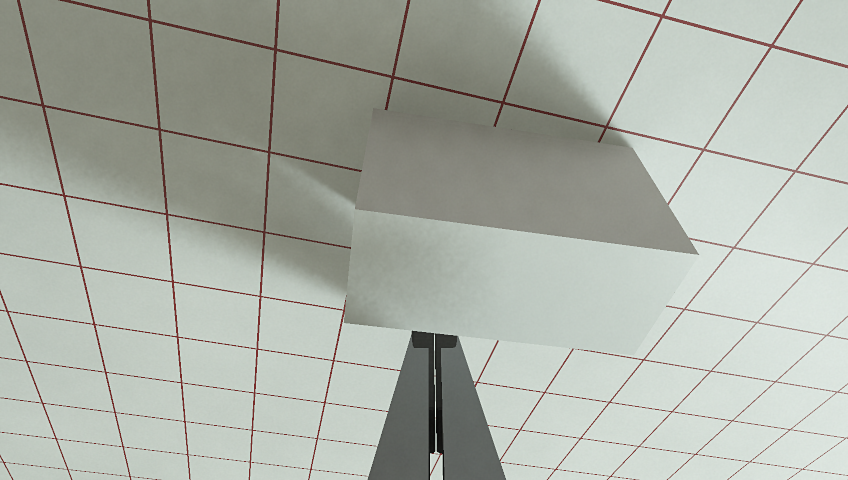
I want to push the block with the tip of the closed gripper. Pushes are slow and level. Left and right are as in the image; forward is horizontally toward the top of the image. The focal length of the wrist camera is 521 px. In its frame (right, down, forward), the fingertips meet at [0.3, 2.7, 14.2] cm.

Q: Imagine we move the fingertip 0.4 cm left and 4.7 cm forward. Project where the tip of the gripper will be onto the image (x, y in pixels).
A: [419, 196]

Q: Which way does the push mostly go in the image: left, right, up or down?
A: up

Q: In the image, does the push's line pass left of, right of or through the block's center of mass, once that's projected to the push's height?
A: Left of it

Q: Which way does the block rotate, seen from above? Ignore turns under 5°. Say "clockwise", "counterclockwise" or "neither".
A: clockwise
